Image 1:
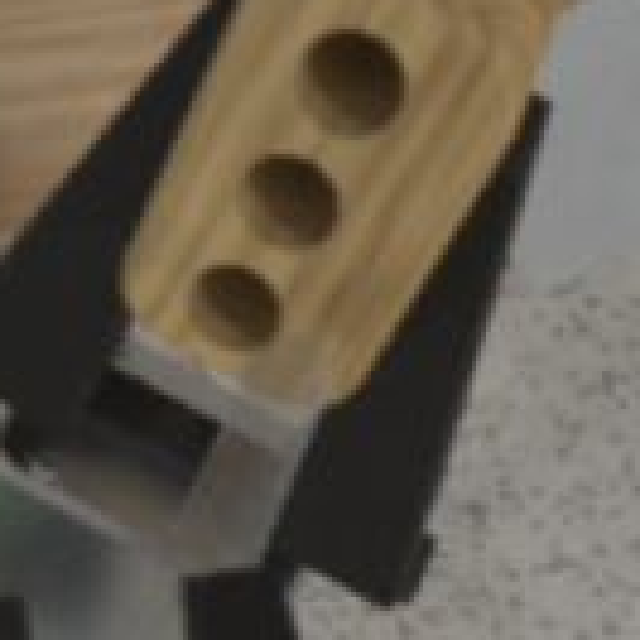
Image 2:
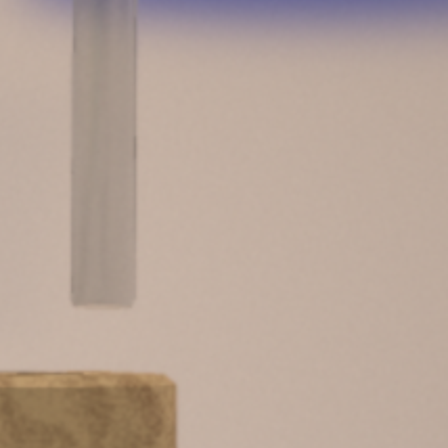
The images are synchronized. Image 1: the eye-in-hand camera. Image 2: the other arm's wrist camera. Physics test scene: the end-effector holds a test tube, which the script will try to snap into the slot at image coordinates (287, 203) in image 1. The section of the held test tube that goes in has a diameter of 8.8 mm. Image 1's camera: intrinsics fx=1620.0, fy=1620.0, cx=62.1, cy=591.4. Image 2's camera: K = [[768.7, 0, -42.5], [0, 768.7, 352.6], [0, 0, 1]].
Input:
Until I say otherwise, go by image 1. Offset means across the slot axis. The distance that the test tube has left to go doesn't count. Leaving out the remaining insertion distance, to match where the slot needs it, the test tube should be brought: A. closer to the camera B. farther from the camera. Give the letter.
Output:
A

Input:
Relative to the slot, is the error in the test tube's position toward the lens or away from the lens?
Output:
Away from the lens

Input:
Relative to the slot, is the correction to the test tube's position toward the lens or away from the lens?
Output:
Toward the lens

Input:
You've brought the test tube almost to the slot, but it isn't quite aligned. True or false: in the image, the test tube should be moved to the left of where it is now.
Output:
True

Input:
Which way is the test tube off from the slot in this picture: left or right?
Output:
right

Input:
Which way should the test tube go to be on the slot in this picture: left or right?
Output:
left
